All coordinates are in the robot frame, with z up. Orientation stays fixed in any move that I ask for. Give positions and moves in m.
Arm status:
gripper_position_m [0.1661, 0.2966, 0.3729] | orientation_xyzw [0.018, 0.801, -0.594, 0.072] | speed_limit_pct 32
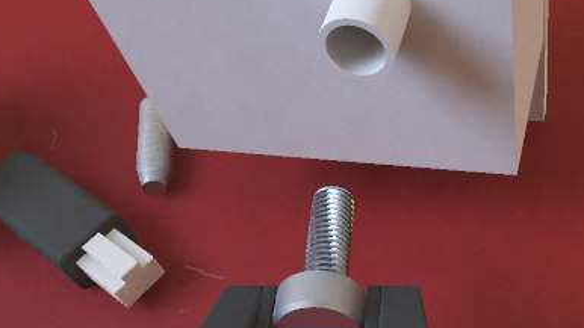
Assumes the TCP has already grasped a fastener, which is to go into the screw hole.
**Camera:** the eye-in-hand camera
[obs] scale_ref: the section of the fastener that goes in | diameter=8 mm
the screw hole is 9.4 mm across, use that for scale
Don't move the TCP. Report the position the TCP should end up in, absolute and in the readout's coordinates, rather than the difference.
[0.1661, 0.2966, 0.3729]
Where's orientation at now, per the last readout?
[0.018, 0.801, -0.594, 0.072]
